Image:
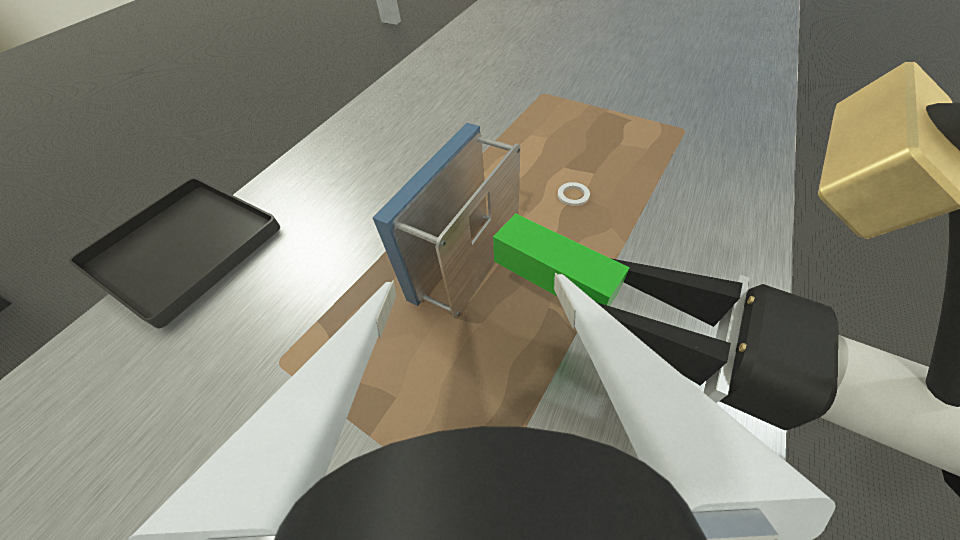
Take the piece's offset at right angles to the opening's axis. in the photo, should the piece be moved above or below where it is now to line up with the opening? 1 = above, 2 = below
1
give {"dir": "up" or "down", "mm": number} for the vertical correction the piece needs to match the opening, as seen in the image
{"dir": "up", "mm": 7.7}
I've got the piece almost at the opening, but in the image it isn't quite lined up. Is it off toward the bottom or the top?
bottom
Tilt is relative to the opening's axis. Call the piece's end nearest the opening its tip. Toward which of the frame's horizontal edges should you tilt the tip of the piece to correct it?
Toward the bottom edge
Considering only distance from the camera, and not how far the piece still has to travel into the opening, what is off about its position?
It is too close to the camera
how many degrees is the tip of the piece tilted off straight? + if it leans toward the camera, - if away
-5°
